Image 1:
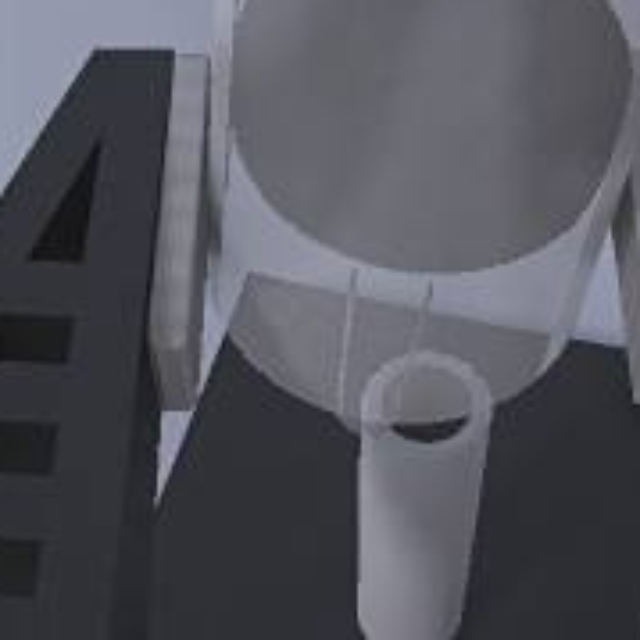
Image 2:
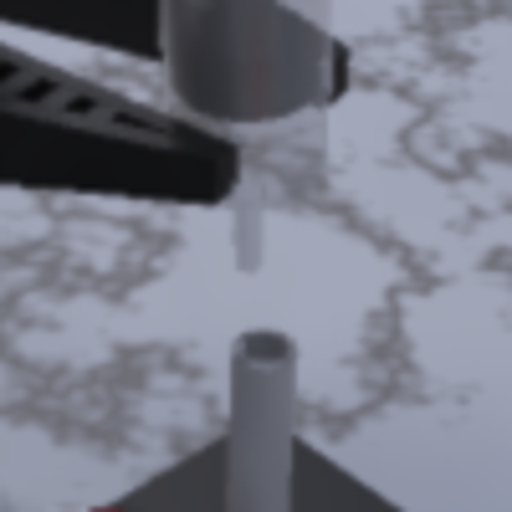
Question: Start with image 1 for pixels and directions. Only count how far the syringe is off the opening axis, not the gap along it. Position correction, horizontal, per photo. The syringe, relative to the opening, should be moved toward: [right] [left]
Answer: Right

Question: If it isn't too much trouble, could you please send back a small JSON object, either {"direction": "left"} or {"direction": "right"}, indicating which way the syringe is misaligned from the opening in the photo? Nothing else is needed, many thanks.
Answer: {"direction": "left"}

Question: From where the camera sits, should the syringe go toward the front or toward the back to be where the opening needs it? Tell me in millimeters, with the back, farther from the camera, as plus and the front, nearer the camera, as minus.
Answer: +6.6 mm

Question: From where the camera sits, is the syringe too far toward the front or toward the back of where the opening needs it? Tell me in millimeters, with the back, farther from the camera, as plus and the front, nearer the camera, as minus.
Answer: -6.6 mm

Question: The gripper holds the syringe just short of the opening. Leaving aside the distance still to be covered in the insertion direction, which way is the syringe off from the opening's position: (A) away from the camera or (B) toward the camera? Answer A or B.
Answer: B

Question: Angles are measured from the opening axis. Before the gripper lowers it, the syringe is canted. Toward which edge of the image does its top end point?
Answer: Right

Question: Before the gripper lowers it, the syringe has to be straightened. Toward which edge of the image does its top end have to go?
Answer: Left
